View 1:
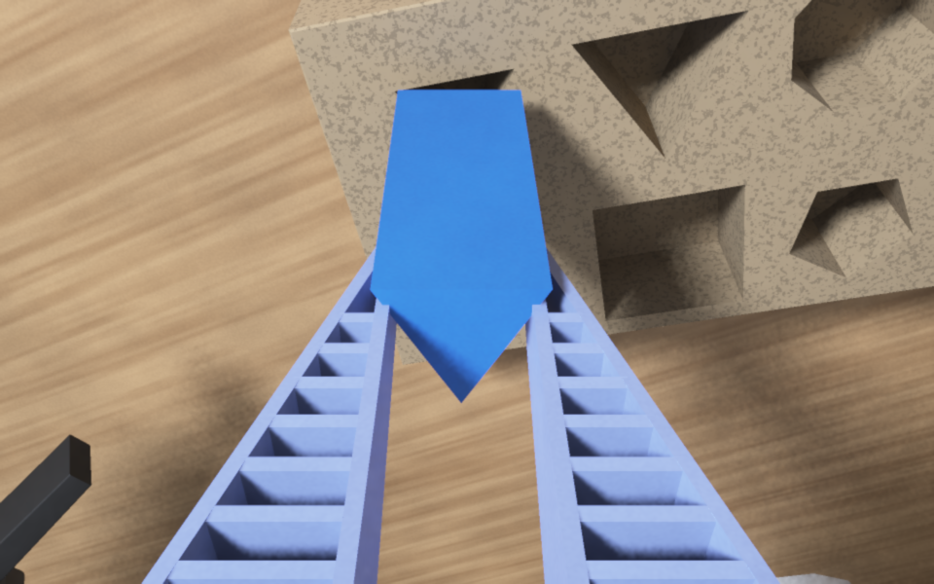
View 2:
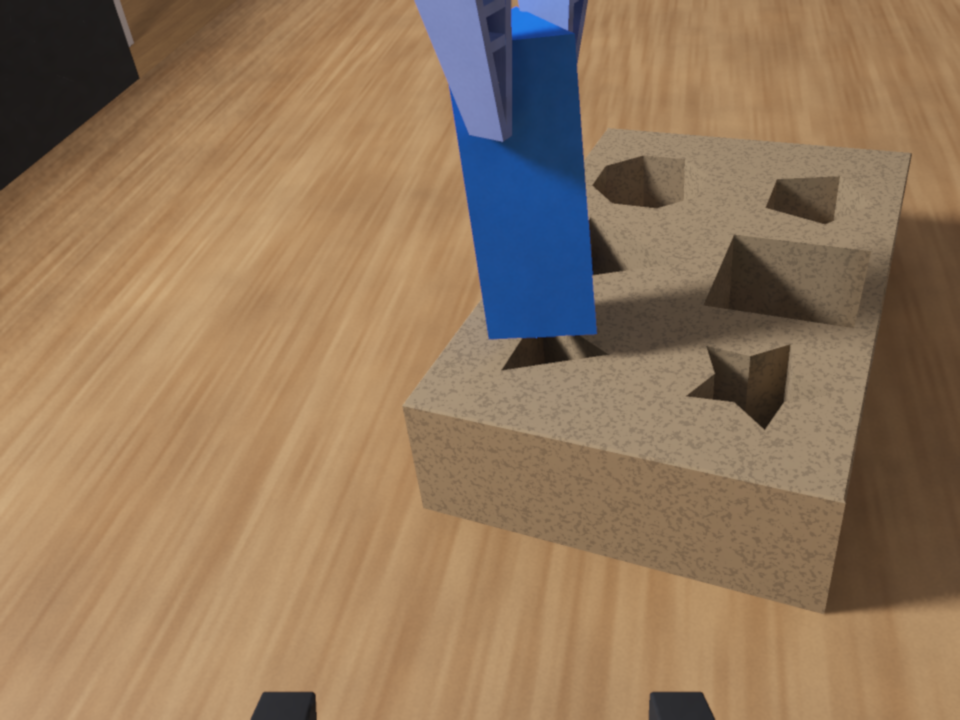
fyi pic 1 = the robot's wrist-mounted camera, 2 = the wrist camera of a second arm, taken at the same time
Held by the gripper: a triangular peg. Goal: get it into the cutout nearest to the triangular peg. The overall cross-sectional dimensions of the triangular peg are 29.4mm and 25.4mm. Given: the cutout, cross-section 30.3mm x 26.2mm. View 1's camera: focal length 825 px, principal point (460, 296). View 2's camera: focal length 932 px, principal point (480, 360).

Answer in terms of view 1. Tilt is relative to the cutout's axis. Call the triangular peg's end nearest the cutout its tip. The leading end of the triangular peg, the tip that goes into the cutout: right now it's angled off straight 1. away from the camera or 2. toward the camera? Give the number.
1
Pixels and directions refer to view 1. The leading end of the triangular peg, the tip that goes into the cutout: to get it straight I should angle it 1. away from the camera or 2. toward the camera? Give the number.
2
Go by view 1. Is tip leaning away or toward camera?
away
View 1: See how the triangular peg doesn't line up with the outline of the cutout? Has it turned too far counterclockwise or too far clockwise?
clockwise
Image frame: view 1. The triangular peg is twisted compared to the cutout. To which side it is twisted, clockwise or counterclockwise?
Clockwise
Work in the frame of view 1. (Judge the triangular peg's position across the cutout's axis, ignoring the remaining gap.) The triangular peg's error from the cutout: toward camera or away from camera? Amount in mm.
Toward camera, 1.3 mm.
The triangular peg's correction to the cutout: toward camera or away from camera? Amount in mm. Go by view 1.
Away from camera, 1.3 mm.
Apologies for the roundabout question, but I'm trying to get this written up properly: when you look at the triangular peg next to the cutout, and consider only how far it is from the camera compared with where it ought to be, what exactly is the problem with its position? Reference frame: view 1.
It's too close to the camera
